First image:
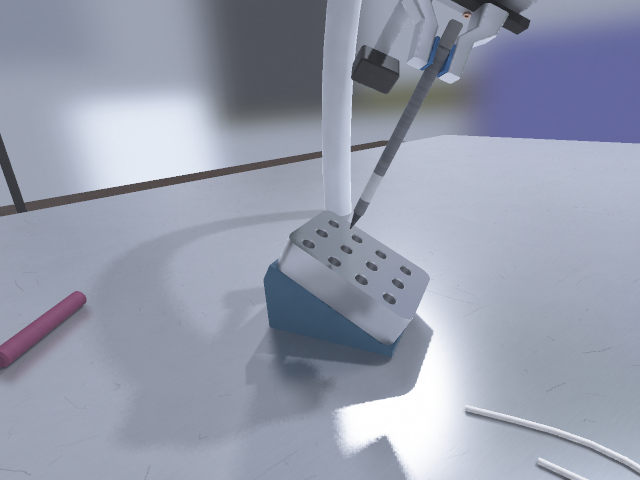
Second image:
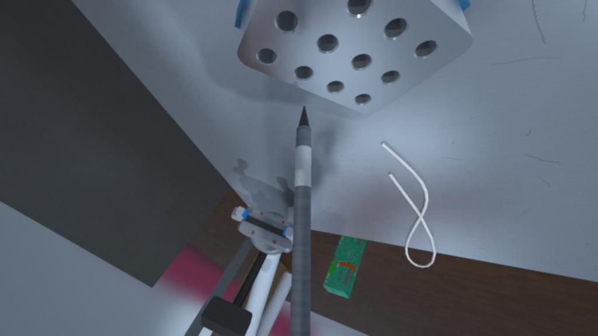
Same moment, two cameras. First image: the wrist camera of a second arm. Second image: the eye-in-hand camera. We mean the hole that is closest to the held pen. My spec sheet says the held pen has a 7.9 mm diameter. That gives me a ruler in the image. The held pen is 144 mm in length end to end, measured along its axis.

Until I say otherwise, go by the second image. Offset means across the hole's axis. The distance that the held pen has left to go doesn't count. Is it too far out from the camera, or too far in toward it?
Too far in toward the camera, 4.7 mm.

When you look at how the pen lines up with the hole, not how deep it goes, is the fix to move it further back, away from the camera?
Yes
